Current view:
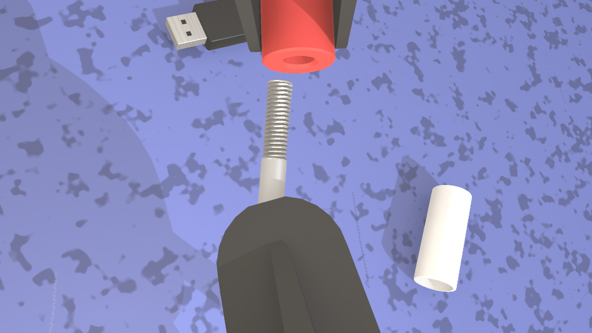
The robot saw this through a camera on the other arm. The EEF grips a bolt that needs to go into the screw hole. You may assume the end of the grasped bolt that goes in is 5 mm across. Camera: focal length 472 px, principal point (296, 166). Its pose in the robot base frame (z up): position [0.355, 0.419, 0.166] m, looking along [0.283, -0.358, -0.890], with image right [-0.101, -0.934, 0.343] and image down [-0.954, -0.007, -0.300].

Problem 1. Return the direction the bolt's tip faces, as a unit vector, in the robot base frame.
[0.96, -0.09, 0.25]

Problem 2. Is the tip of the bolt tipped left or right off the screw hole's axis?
Right

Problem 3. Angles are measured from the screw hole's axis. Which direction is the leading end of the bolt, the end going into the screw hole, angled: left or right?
right

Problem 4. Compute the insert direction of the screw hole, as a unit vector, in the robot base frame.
[0.98, 0.00, 0.18]

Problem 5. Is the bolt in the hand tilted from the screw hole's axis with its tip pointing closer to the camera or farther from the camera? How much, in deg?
2 degrees closer

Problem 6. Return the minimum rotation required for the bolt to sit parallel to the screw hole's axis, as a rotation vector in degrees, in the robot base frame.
[-1, 4, 5]

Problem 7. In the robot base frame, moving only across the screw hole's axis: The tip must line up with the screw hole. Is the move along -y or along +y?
-y

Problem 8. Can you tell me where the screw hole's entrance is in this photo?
(298, 62)

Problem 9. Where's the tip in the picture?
(280, 82)

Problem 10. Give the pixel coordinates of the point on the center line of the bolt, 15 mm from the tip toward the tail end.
(274, 159)

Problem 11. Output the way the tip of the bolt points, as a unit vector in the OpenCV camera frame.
[0.07, -0.99, 0.08]

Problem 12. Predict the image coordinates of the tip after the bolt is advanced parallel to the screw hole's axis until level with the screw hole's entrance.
(279, 62)
